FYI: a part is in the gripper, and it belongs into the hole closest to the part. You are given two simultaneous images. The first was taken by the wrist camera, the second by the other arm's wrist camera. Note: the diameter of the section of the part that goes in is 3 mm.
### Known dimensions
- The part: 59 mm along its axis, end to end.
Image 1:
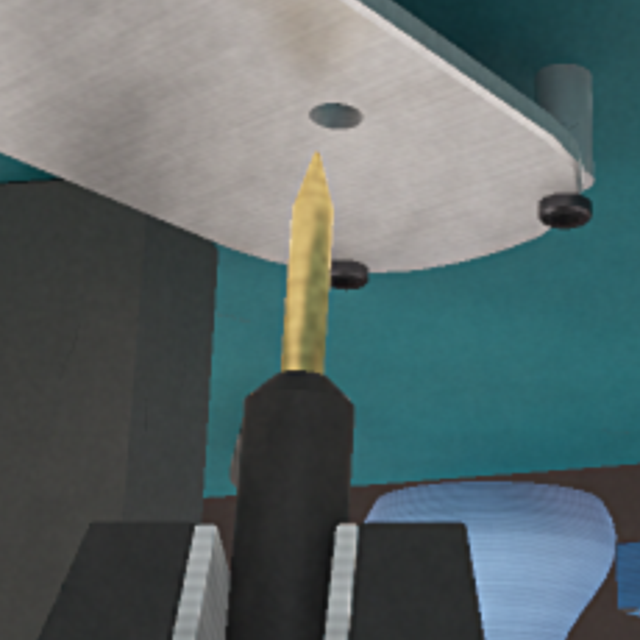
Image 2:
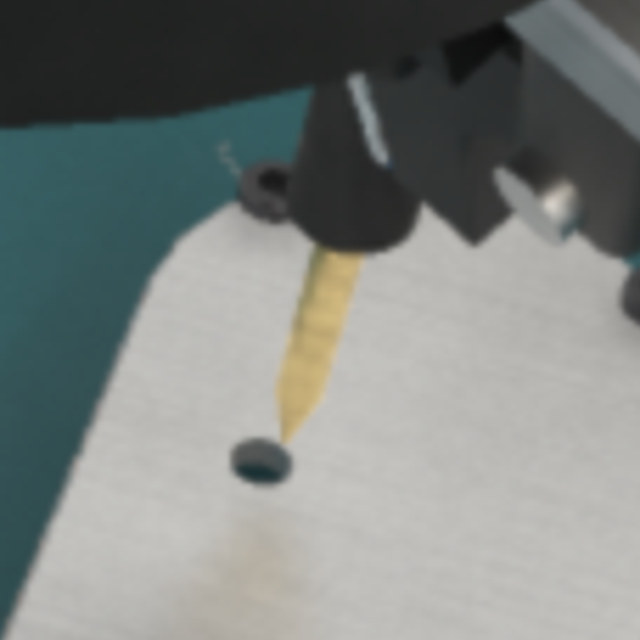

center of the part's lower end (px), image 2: [285, 441]
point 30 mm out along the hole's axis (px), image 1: [321, 520]
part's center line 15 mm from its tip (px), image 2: [336, 258]
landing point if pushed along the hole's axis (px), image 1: [318, 117]
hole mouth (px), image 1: [336, 116]
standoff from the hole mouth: 2.9 mm
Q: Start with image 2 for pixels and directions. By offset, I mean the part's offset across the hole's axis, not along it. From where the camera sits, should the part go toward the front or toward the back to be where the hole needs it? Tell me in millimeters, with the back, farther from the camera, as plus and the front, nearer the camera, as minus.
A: +0.7 mm
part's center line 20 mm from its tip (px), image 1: [299, 418]
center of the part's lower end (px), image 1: [317, 153]
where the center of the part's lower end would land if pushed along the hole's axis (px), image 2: [276, 474]
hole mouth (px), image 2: [261, 462]
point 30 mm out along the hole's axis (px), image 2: [357, 74]
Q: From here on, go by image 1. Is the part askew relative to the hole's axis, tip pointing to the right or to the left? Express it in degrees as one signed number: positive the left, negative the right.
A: -1
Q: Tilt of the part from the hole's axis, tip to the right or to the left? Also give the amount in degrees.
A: right, 1 degree
